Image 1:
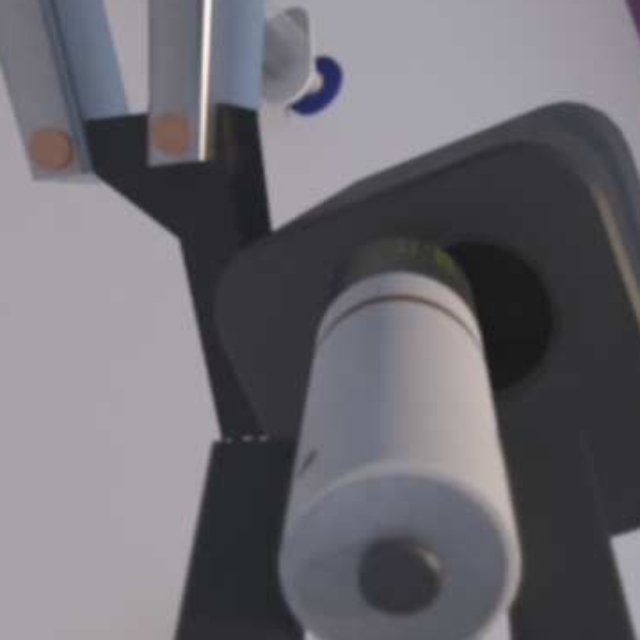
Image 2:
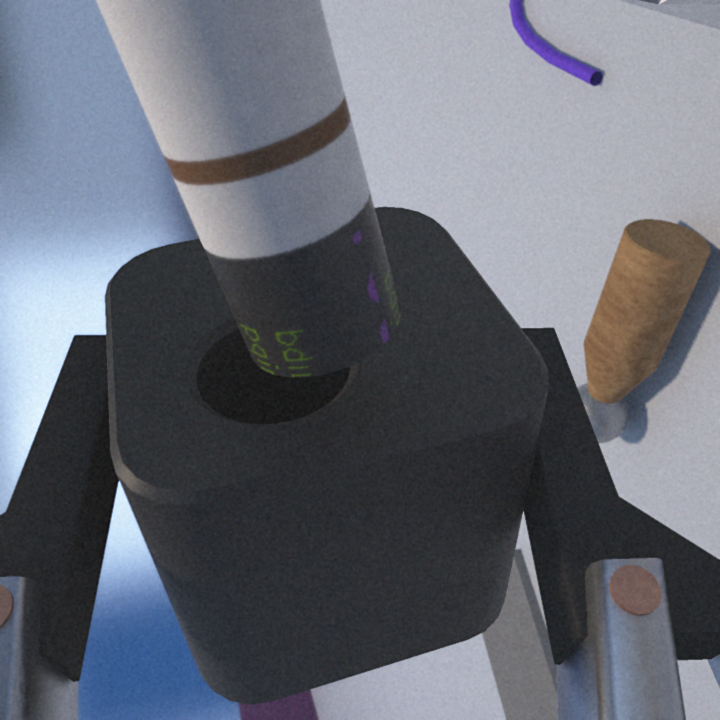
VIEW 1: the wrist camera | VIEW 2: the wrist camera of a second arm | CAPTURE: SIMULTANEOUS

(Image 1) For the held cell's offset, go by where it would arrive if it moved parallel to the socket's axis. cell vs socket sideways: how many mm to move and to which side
6.1 mm, right
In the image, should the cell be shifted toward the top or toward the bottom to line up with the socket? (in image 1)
Toward the bottom
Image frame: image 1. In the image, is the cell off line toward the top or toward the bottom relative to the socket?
Toward the top
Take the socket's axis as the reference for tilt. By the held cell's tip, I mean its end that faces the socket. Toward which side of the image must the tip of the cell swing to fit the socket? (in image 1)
Right
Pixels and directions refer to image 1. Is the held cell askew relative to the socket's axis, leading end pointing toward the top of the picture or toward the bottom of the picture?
up
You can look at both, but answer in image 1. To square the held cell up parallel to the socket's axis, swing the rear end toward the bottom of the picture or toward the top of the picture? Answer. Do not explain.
up
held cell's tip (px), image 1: x=398, y=310
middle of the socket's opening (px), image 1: x=473, y=322
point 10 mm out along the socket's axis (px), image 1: x=455, y=350
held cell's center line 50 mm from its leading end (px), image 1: x=400, y=572
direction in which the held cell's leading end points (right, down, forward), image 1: [-0.06, -0.46, 0.89]
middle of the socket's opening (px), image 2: x=272, y=360
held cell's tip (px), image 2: x=325, y=330
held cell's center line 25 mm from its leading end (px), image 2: x=227, y=46
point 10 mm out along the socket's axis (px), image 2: x=259, y=279
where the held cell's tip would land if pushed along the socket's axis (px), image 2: x=329, y=380
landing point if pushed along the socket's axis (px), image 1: x=413, y=294
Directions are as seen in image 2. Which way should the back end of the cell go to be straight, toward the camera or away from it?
Toward the camera, by 7°.
